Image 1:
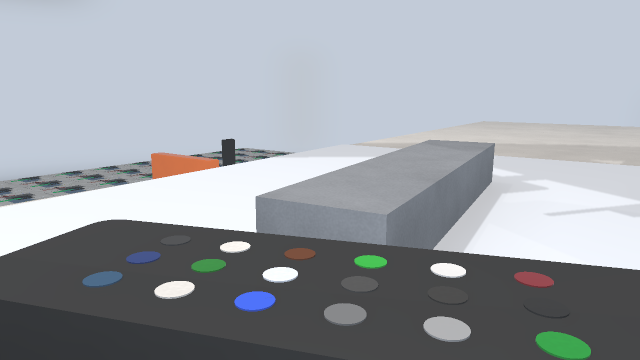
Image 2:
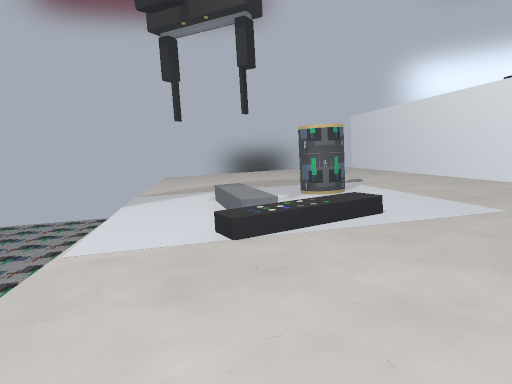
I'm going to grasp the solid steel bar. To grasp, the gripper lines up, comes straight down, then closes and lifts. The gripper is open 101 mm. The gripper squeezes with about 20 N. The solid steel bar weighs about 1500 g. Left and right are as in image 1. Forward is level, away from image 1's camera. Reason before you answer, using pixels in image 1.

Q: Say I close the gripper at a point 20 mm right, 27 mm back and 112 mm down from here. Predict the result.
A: Open fingertips: (363, 175) and (481, 224)
Their height above the table: 9 mm
Way in: clear.
The fingers overlap it by 15 mm from their tips.
They meet a corner or a slope.
That's too steep for friction to hold.
Answer: It slips out of the fingers as they lift.
